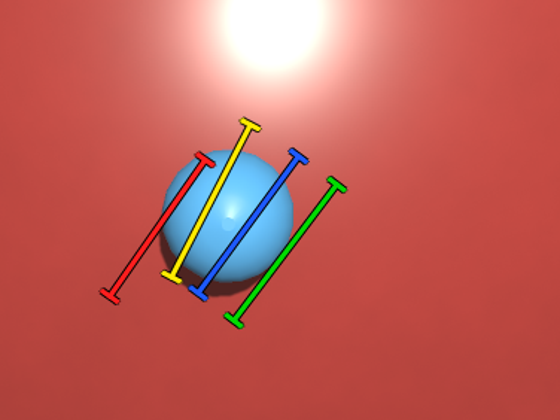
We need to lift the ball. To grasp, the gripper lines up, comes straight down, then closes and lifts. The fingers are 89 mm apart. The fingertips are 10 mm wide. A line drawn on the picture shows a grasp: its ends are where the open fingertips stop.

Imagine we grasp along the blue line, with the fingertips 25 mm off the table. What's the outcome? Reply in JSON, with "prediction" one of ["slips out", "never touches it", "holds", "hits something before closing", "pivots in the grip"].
{"prediction": "holds"}
